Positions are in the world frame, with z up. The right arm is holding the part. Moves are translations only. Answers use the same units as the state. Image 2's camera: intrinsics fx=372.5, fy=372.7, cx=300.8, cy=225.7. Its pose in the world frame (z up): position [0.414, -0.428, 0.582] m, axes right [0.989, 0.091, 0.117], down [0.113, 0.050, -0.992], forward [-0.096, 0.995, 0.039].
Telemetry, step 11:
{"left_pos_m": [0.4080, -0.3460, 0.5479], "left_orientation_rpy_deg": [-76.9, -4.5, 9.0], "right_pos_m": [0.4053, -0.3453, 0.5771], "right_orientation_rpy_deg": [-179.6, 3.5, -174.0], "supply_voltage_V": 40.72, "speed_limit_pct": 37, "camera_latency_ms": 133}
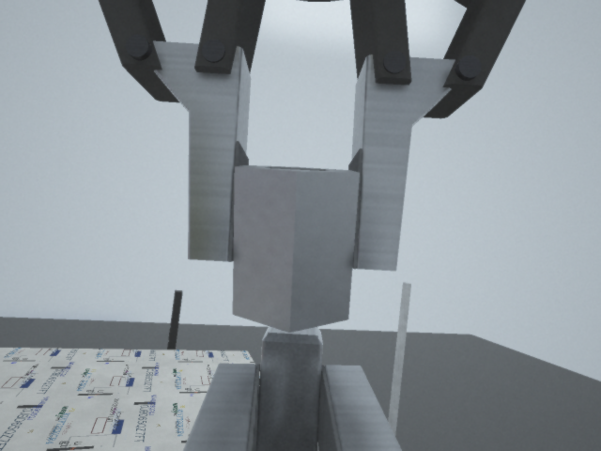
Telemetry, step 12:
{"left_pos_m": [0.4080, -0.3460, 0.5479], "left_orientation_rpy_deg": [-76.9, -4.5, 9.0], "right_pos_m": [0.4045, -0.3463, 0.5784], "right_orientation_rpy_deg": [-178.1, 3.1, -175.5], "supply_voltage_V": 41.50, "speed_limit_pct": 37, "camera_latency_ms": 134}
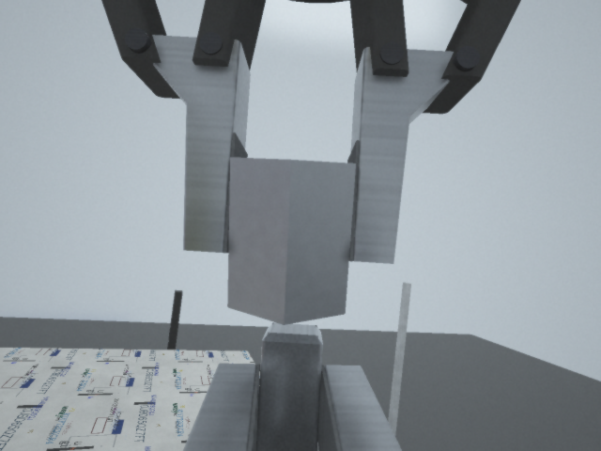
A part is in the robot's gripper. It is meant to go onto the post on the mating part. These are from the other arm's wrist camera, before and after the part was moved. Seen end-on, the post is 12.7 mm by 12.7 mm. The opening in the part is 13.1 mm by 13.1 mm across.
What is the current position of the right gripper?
[0.4045, -0.3463, 0.5784]

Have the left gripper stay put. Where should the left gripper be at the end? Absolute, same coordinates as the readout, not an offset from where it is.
[0.4080, -0.3460, 0.5479]
